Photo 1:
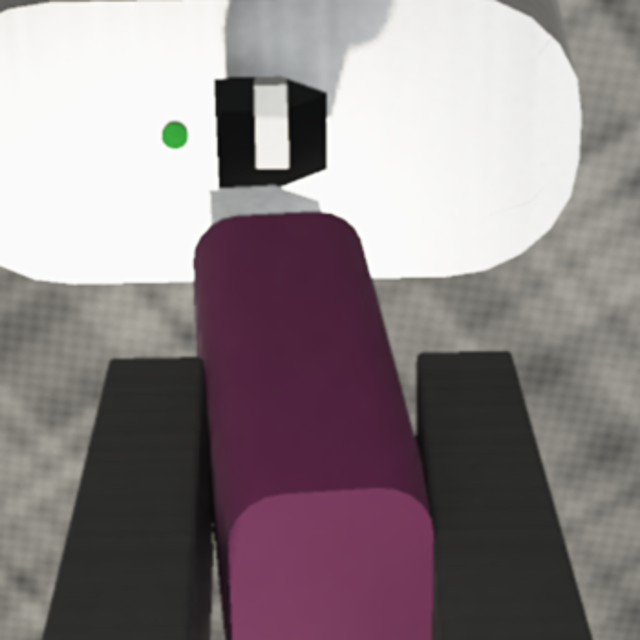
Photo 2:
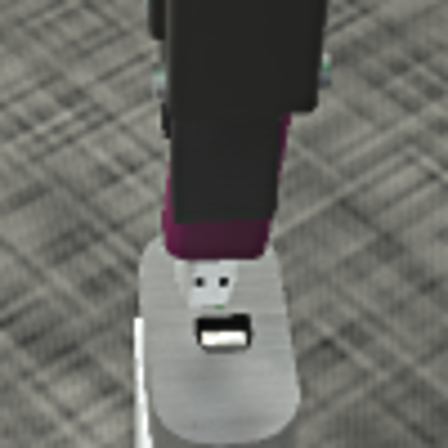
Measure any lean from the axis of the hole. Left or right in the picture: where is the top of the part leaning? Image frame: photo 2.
Right
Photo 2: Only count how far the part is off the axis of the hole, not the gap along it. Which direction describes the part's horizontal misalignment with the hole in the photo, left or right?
Left
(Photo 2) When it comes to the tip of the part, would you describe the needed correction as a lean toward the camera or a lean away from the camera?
Toward
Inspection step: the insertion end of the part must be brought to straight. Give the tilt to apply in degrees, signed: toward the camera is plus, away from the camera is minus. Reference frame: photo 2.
4°
